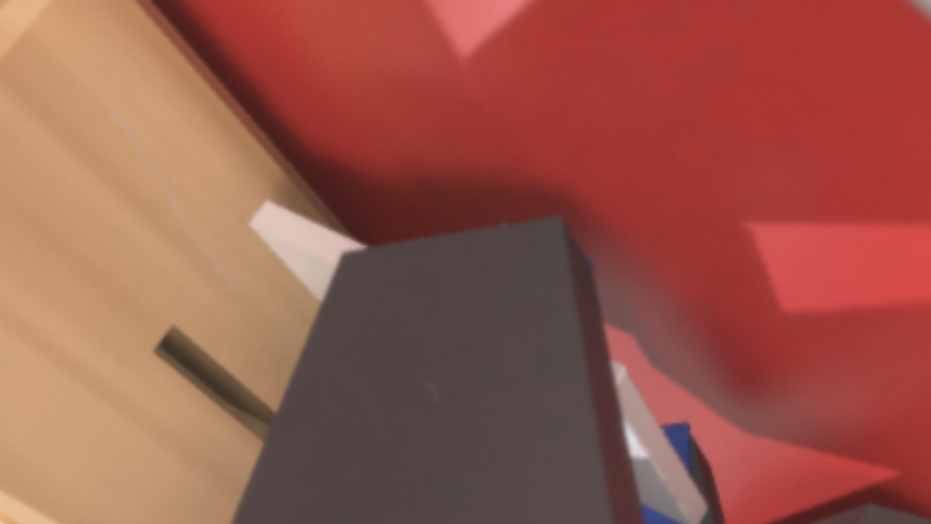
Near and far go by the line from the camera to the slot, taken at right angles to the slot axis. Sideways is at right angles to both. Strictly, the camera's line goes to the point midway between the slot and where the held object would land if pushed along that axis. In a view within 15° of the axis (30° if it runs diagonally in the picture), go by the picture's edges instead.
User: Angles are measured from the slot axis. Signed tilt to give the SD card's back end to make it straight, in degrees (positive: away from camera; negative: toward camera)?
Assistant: -2°

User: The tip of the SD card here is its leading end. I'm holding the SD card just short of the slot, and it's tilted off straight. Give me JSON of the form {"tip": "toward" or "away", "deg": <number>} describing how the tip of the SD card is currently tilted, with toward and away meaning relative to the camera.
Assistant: {"tip": "toward", "deg": 2}

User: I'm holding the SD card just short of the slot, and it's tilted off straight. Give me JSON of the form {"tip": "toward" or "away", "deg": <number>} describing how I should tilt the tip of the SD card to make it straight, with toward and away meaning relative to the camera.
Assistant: {"tip": "away", "deg": 2}

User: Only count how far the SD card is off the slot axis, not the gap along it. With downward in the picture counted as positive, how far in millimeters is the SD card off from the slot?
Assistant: -10.9 mm

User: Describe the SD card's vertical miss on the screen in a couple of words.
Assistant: Too far up
